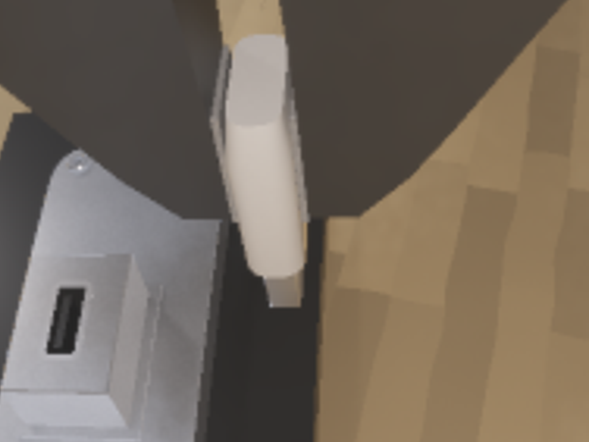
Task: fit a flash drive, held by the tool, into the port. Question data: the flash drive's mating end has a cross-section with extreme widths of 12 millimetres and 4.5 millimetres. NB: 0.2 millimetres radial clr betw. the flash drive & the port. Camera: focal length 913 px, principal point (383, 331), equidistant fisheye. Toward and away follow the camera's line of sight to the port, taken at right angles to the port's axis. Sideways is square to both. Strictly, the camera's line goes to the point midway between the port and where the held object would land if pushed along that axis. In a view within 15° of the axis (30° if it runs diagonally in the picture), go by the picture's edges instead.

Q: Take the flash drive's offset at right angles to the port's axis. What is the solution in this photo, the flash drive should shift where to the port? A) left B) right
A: A
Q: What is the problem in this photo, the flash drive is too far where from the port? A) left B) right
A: B
